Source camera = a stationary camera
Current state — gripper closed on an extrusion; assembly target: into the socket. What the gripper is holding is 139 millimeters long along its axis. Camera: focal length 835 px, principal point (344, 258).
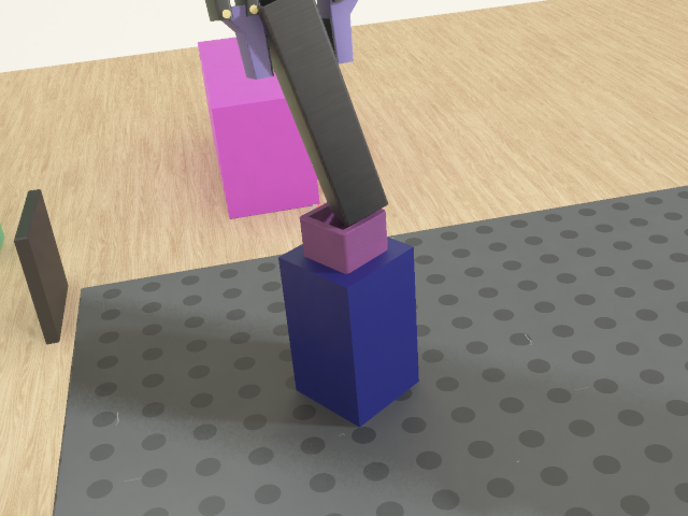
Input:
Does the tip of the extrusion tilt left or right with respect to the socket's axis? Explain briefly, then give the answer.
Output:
Tip at (359, 207)
50 mm back along its center line: (332, 137)
If it were straight, that would be at (353, 131)
The difference has a component of 21.4 px left
At about 1.69 px/mm, that's 21.4 / 1.69 = 12.7 mm
Its upper end leans asin(12.7 / 50) = 15° that way, so its tip points right
=> Right

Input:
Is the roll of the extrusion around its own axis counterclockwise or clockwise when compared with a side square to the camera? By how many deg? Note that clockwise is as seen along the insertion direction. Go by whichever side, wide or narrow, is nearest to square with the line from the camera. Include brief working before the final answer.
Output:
Across its tip, its midline runs from (338, 217) to (379, 196)
Square to the camera, that would run from (336, 215) to (381, 198)
So it's rolled about 14° counterclockwise
=> Counterclockwise, 14°

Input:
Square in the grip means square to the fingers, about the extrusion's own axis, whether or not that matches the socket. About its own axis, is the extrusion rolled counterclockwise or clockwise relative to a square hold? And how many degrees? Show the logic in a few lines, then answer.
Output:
Across its tip, its midline runs from (338, 217) to (379, 196)
Square in the fingers, that would run from (338, 218) to (379, 196)
So it's rolled about 1° clockwise
=> Clockwise, 1°

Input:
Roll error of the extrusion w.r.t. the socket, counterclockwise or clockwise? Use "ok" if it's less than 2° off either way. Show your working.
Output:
Across its tip, its midline runs from (338, 217) to (379, 196)
Matched to the socket, that would run from (343, 220) to (374, 194)
So it's rolled about 24° clockwise
=> Clockwise

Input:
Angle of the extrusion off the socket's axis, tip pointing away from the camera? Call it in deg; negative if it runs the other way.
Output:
+2

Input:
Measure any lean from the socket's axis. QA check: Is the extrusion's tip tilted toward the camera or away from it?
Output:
The tip is tilted 2° away from the camera.

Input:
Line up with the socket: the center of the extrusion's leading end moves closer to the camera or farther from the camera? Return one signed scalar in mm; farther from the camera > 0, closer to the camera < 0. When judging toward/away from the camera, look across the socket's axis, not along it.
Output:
+1.8

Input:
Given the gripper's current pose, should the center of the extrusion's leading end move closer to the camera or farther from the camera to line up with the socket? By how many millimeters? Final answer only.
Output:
Farther, 1.8 mm
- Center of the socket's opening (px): (342, 213)
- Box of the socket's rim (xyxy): [308, 198, 376, 230]
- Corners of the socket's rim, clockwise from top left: (308, 216), (341, 198), (376, 211), (343, 230)
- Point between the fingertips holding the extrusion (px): (300, 69)
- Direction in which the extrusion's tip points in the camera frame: [0.33, 0.80, 0.51]
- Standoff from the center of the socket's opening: 4.7 mm
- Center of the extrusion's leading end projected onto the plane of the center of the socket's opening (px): (359, 213)
